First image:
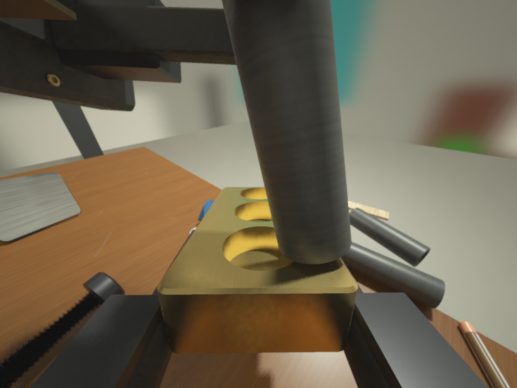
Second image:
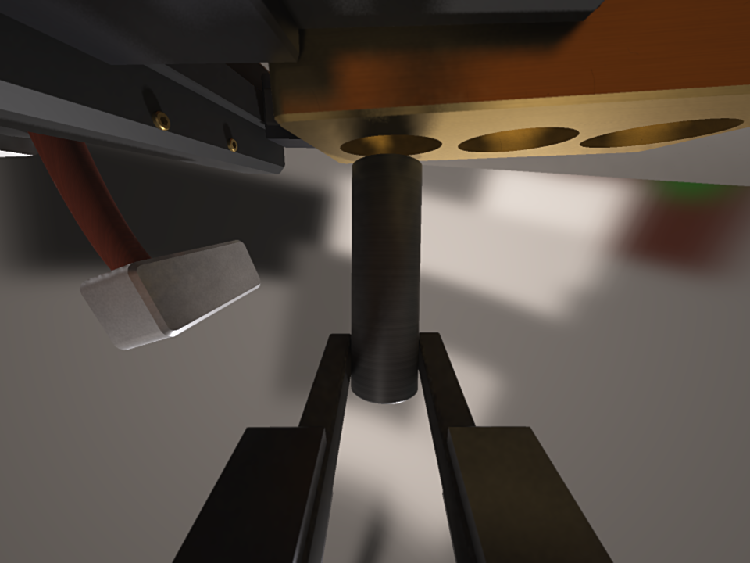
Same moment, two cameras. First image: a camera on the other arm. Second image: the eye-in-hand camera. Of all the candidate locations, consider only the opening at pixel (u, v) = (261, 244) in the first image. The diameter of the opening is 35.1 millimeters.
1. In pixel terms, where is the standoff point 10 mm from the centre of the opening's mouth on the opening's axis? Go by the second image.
(390, 178)
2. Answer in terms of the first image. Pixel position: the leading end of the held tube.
(312, 239)
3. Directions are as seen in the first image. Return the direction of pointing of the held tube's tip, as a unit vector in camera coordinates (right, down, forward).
[0.23, 0.93, 0.29]
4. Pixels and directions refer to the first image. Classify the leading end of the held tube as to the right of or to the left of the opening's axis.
right
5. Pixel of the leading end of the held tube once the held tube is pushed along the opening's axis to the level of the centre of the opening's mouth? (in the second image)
(386, 158)
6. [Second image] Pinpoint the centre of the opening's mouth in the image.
(390, 147)
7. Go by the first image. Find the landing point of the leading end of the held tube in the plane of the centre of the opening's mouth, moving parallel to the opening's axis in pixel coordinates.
(311, 247)
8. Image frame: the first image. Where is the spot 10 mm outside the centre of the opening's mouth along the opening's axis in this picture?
(261, 224)
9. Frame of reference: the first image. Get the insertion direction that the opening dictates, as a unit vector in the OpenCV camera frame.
[0.00, 0.96, 0.30]
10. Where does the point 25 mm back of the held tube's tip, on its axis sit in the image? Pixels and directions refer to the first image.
(303, 185)
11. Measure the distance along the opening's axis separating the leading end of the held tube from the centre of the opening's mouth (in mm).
3.8
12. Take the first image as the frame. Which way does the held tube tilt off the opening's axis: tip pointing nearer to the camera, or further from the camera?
further
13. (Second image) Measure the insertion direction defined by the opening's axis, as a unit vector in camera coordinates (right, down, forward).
[-0.02, -0.96, -0.28]
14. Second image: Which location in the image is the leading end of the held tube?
(386, 168)
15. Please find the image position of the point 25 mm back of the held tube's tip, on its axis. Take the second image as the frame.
(386, 226)
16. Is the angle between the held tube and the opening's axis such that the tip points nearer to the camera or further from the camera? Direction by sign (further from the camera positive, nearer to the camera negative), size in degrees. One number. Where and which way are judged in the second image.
13
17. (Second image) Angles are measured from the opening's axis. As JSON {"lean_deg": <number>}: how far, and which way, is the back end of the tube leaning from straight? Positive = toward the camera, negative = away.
{"lean_deg": 13}
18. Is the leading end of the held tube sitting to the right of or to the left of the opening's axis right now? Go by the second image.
left
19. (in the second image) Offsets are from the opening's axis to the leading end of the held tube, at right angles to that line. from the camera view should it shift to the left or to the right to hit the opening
to the right
